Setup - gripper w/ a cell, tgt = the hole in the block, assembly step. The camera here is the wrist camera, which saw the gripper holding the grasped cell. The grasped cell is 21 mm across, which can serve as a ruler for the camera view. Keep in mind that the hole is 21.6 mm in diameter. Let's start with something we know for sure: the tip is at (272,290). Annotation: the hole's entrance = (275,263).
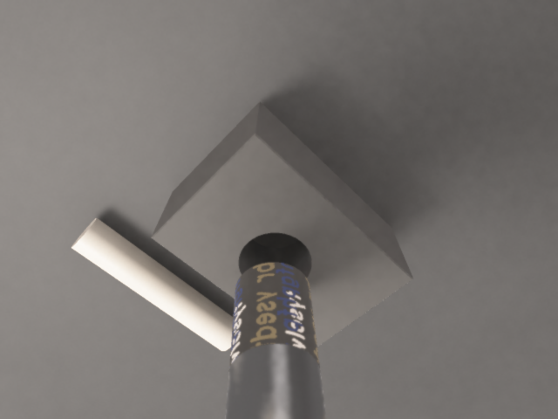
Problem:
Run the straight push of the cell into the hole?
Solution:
Not yet. Swing the cell's back end 4° closer to the camera, pivoting on its tip. Shift the cell 0.6 mm right and 3.6 mm closer to the camera. Then guide it straight in.
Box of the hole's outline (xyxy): [238, 232, 311, 292]
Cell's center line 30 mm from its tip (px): (274,382)
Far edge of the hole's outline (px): (274,292)
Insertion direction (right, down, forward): [0.00, -0.48, 0.88]
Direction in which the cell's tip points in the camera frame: [-0.03, -0.54, 0.84]
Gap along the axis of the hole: 7.5 mm
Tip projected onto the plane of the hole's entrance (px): (273,273)
